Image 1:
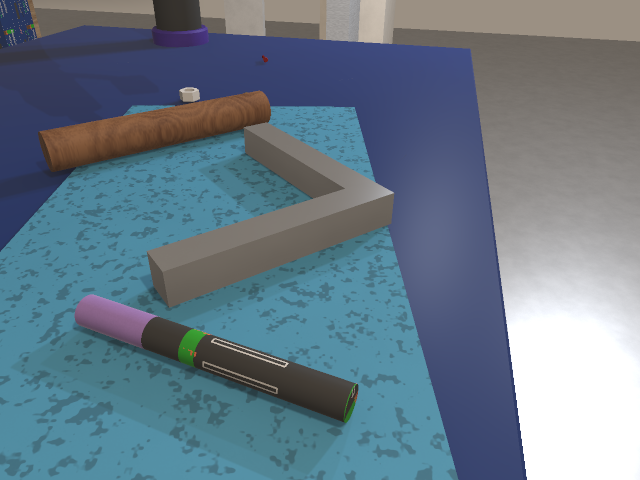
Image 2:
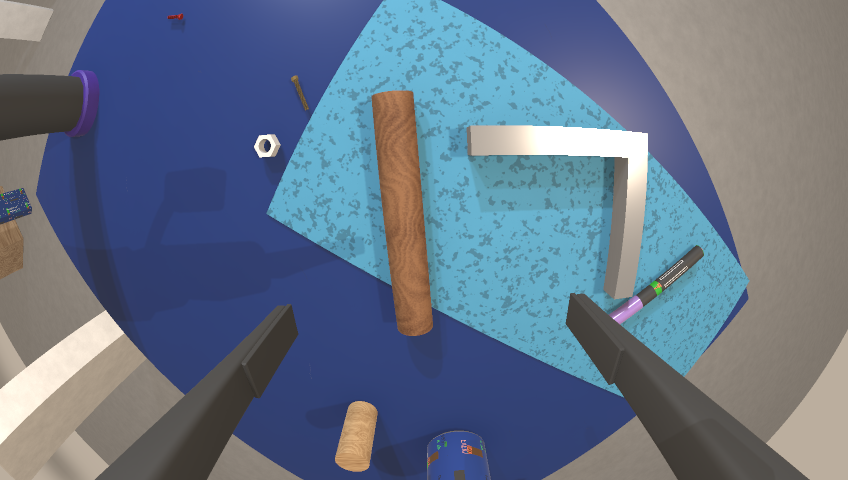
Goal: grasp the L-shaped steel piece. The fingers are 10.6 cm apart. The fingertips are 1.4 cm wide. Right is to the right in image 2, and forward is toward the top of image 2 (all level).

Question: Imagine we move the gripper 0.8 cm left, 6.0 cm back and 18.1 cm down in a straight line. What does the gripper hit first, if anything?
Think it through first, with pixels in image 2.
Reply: Path of the gripper's tip: (431, 318) to (418, 277)
Height above the table: 16.5 cm to -1.5 cm
After 17.5 cm, a finger hits the table at (477, 282).
Answer: The table
